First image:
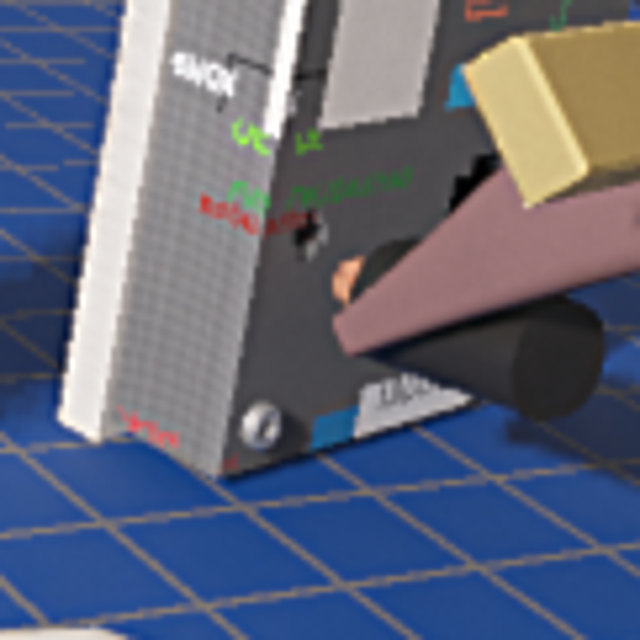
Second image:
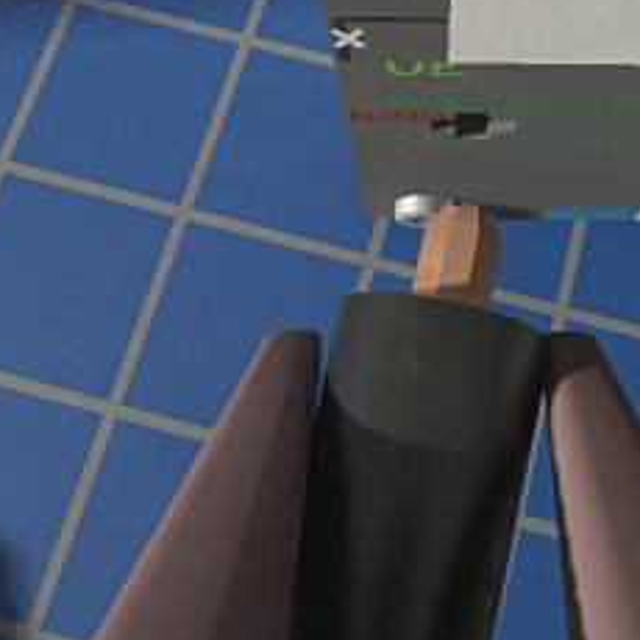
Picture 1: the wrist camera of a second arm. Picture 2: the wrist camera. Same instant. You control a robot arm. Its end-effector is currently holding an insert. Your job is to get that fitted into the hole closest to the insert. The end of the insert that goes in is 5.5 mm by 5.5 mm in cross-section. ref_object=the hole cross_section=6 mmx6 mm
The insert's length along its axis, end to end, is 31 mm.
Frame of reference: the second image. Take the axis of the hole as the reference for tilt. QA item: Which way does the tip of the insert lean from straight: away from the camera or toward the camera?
The tip leans 7° away from the camera.

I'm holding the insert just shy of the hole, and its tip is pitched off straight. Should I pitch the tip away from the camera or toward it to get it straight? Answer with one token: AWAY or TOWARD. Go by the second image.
TOWARD

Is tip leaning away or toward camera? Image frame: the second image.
away

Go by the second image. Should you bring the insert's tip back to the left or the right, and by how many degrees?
The left, 11°

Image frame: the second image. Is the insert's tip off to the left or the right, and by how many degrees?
The right, 11°

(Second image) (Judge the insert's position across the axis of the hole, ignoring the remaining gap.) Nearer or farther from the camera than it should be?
farther

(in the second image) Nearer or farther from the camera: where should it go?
nearer

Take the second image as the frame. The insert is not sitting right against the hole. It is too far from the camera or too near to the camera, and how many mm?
Too far from the camera, by 3 mm.
